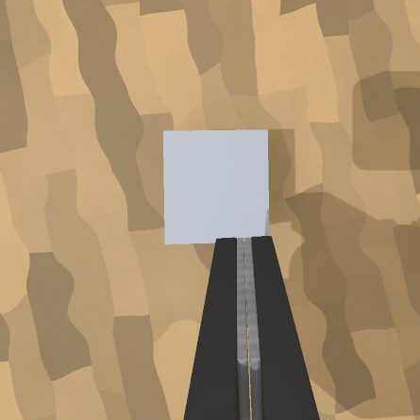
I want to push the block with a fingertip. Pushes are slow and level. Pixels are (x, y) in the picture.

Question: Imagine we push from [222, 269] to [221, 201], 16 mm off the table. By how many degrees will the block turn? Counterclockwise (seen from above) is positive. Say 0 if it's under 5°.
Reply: 0
